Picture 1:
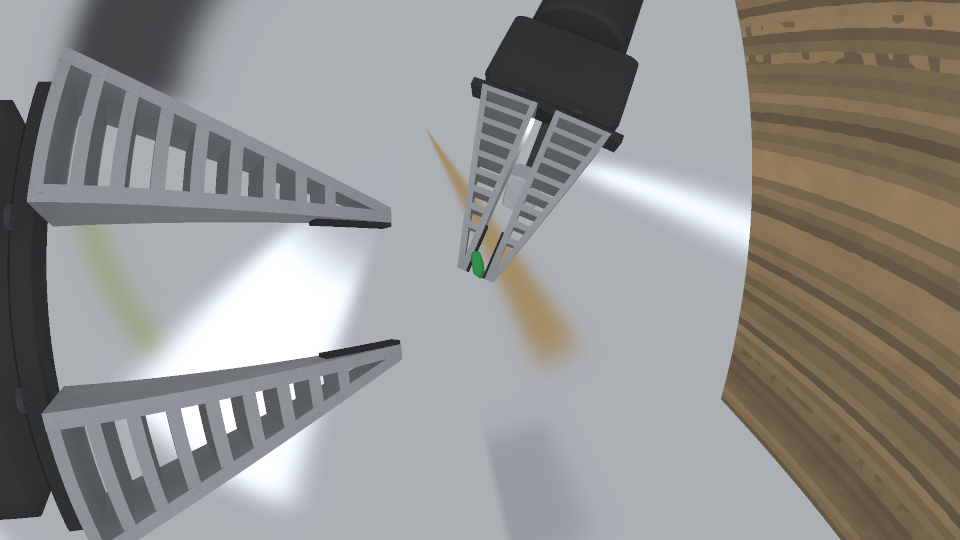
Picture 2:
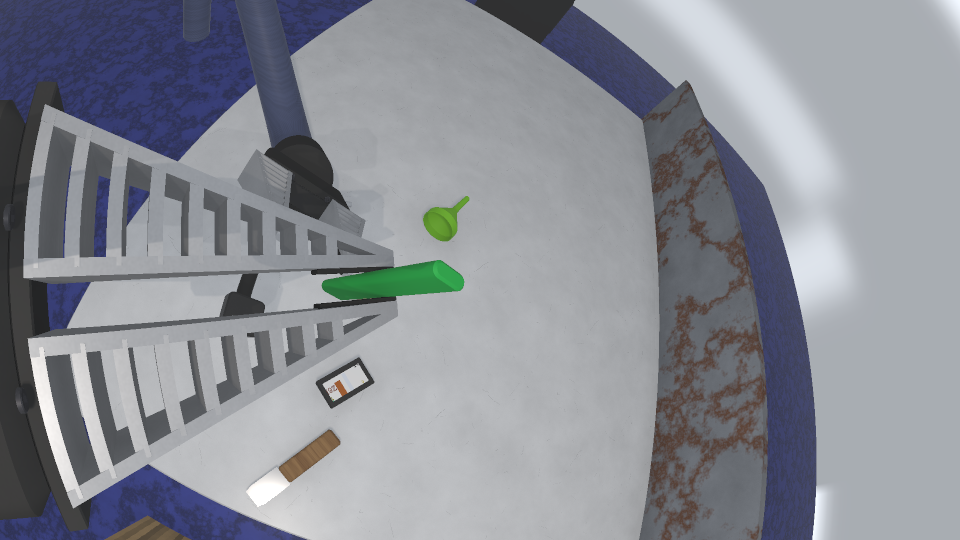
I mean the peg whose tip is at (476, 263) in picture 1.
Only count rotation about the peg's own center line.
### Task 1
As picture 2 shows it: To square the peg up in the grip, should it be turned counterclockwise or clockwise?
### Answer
counterclockwise
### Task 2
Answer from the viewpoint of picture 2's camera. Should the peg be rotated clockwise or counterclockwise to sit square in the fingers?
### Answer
counterclockwise
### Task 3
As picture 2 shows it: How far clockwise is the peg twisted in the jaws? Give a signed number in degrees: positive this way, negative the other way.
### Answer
29.8
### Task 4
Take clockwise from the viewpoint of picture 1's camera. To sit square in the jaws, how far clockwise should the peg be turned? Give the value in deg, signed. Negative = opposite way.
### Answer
29.8
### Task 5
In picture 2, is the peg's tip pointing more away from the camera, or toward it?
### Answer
away
